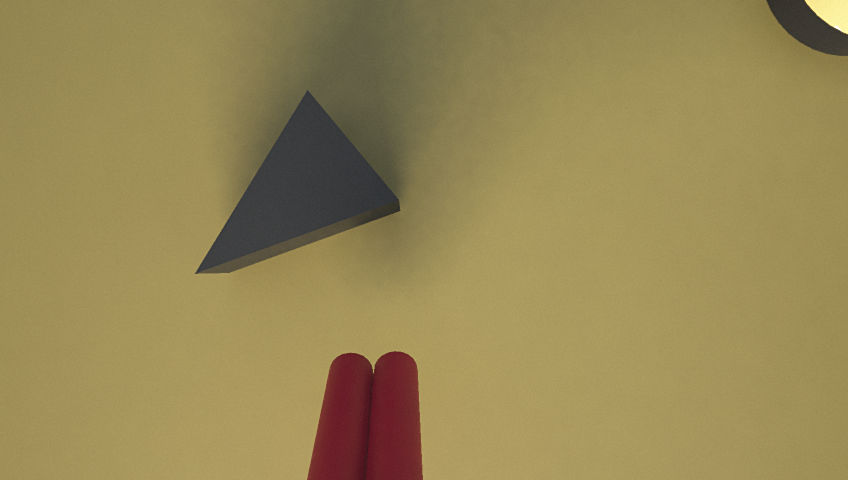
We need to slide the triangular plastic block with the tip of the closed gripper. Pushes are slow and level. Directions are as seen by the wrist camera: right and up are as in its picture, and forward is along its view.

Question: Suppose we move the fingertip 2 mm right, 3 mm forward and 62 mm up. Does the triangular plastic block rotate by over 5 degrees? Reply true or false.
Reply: true

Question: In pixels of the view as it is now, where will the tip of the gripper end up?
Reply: (382, 147)

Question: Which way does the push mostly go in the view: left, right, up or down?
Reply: up

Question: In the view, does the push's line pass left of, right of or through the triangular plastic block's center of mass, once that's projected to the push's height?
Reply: Right of it
